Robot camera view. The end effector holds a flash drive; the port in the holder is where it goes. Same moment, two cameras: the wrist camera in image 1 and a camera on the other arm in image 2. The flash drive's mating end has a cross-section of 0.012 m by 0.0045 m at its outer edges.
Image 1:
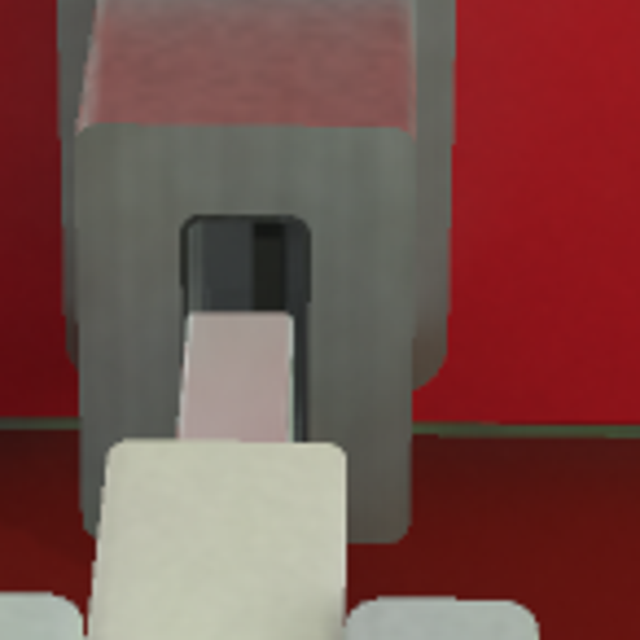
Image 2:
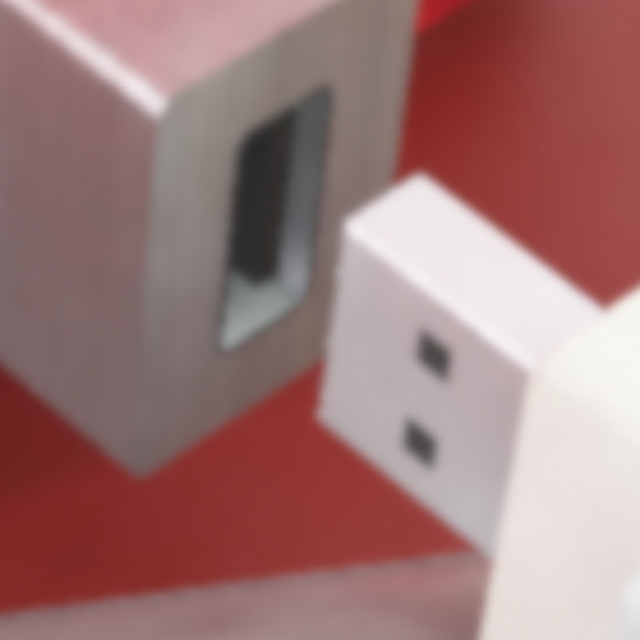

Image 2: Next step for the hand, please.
It's lined up and straight, so slide it straight in.
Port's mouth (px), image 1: (245,339)
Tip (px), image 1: (240,424)
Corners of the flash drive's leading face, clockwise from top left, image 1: (187,309), (292,310), (291,536), (189,535)
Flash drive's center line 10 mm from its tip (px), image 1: (230,588)
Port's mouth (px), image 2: (274,222)
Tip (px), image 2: (366,297)
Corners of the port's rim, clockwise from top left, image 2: (241,140), (329,86), (304,299), (221,353)
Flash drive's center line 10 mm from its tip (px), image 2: (541,433)
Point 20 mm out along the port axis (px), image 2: (622,492)
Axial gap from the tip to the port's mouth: 5.6 mm
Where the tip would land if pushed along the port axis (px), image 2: (273,225)
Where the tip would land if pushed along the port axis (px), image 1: (245,342)
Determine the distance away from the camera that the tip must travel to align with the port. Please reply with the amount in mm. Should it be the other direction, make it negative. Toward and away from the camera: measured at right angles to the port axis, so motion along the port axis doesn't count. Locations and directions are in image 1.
-0.2
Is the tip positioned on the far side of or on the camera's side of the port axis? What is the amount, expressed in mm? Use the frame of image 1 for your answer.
Far side, 0.2 mm
